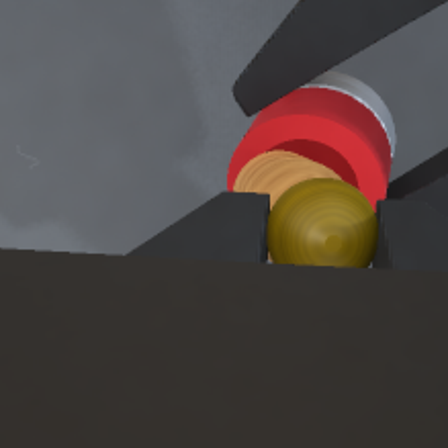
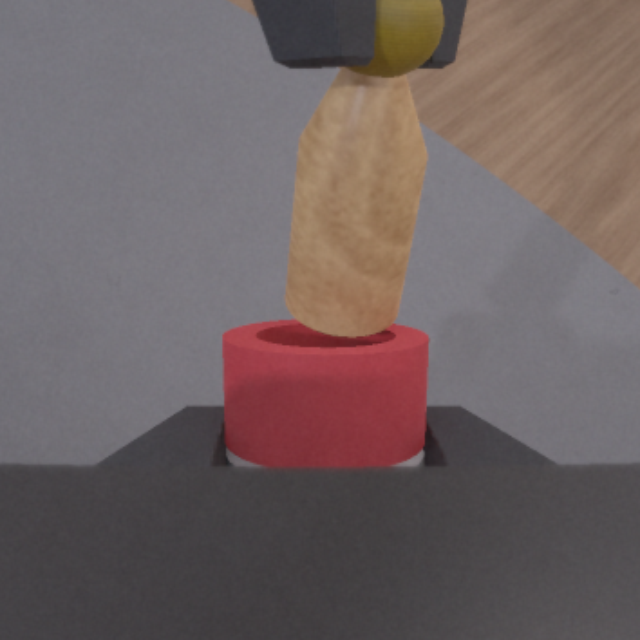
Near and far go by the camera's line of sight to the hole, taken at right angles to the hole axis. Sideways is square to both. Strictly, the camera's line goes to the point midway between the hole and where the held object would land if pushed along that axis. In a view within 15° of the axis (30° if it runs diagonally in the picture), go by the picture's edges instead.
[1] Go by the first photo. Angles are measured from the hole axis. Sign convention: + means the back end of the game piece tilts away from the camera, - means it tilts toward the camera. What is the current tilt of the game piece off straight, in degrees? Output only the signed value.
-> -25

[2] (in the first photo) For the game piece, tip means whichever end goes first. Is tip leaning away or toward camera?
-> away

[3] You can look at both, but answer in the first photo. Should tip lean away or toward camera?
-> toward

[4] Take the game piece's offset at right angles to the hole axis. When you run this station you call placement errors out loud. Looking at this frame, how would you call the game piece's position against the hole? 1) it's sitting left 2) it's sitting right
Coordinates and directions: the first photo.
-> 1

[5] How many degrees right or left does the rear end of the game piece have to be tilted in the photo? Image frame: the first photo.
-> 11° left.

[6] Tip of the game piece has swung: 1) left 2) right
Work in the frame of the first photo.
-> 1

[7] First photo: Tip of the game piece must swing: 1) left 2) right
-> 2
